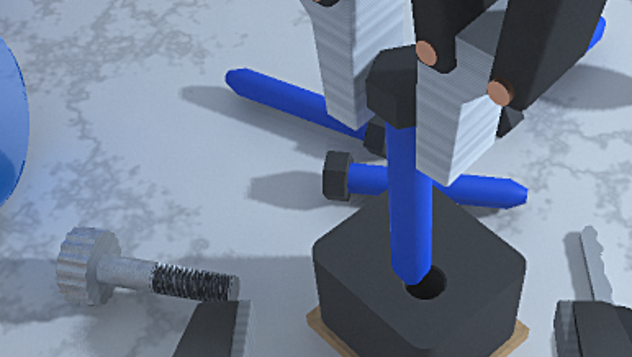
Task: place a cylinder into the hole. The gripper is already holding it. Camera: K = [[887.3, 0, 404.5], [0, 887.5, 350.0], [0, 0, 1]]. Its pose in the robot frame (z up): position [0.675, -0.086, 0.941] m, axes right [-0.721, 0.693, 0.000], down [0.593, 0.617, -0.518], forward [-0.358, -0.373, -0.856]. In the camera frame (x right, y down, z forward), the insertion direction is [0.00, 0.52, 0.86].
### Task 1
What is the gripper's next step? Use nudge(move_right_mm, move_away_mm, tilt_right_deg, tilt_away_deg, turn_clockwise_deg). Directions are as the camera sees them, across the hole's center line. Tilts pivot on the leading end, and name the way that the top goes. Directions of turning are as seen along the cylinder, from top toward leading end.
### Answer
nudge(3.5, 4.9, 1, 0, 0)
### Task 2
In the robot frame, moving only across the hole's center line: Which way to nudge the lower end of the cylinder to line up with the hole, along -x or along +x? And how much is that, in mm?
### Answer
-x, 5.9 mm
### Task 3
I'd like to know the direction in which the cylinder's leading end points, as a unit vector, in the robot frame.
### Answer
[-0.01, 0.02, -1.00]
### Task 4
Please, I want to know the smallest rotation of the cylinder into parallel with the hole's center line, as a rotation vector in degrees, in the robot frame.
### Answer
[-1, 0, 0]
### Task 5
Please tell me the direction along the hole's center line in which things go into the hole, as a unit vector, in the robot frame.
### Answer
[0.00, 0.00, -1.00]
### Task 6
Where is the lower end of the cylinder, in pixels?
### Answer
[411, 277]
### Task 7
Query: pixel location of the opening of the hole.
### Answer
[424, 281]
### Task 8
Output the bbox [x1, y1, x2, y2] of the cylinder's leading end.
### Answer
[402, 269, 421, 284]
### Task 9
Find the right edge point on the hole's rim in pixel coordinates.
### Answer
[445, 282]
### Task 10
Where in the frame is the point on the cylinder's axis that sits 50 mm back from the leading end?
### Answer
[409, 137]
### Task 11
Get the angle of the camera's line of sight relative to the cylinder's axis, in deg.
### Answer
36°
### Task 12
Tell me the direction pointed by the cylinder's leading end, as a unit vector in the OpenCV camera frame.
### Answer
[0.02, 0.52, 0.85]
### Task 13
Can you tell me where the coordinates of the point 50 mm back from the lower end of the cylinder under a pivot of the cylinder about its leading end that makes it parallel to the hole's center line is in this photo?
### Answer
[413, 138]
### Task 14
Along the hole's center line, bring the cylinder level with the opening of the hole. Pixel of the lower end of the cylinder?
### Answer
[411, 296]
